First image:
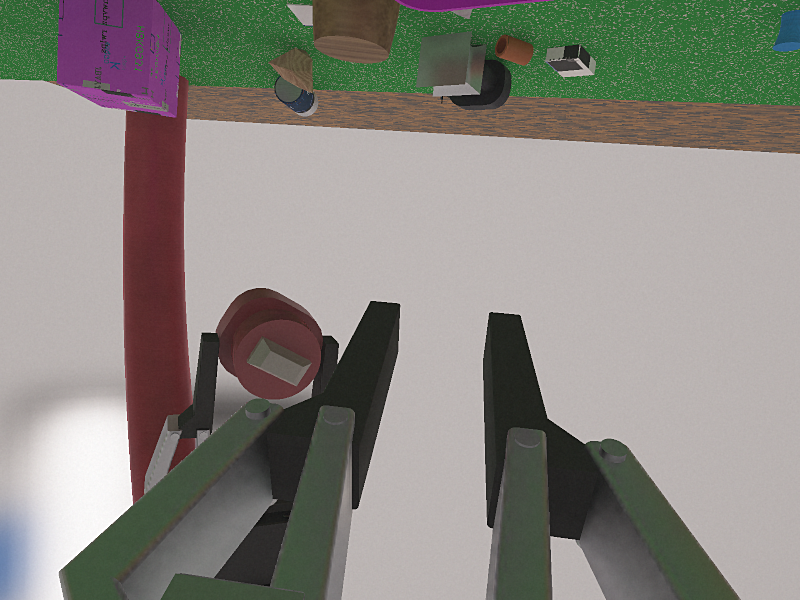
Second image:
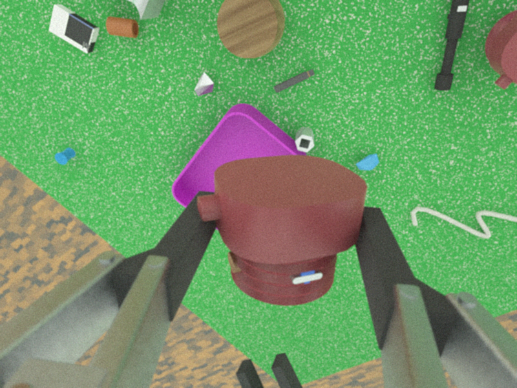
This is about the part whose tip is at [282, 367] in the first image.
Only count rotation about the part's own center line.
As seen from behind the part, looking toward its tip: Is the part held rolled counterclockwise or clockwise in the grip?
counterclockwise
